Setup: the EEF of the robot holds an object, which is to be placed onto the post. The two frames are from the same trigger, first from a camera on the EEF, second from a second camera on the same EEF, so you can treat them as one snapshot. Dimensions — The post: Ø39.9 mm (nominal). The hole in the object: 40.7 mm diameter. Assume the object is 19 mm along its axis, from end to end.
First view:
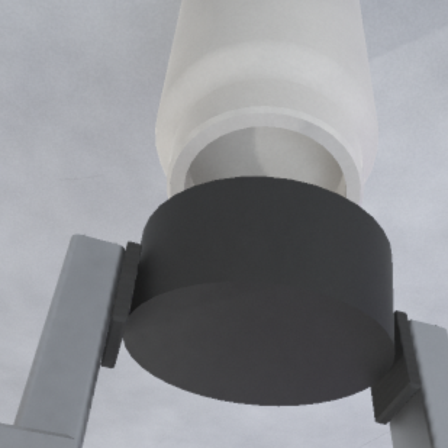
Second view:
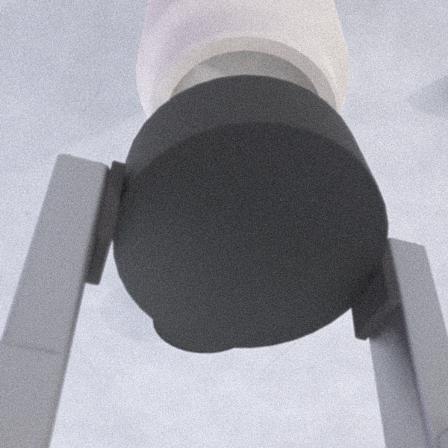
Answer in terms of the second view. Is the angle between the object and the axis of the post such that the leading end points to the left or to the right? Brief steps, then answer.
Leading end at (243, 190)
10 mm back along its center line: (247, 219)
If it were straight, that would be at (245, 227)
The difference has a component of 3.2 px to the right
At about 5.71 px/mm, that's 3.2 / 5.71 = 0.6 mm
Its tail end leans asin(0.6 / 10) = 3° that way, so its leading end points to the left
Answer: left

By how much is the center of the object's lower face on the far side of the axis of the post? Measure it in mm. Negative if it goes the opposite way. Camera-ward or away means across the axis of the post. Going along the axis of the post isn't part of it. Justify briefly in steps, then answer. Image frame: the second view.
The second view: leading end at (243, 190), post at (244, 124)
The first view: leading end at (266, 261), post at (265, 197)
Let g be the gap along the axis, d the offset away from the second view's camera, and s the offset to the right in the second view
s ≈ -0.6 mm
In the second view it looks 12.2 mm out along the axis: 0.55 g + 0.83 d = 12.2
In the first view it looks 11.3 mm out along the axis: 0.64 g - 0.76 d + 0.04 s = 11.3
Solving: g = 19.7 mm, d = 1.7 mm
Answer: 1.7

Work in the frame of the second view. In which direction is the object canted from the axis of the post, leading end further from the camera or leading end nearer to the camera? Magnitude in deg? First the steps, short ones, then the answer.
If it were straight, the object would be seen about 40° from end-on
It's seen about 31° from end-on
Its tail end leans 40 - 31 = 9° nearer to the camera, so its leading end points further from the camera
Answer: further, 9°
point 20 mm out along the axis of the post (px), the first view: (262, 269)
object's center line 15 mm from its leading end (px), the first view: (259, 334)
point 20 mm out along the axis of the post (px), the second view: (247, 185)
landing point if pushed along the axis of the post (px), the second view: (242, 130)
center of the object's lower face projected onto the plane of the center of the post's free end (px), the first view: (268, 190)

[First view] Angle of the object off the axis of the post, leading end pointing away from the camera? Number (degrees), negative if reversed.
-9

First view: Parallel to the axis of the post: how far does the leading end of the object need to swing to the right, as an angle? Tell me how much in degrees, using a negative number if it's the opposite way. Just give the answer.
-3

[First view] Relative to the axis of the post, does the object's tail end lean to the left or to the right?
left
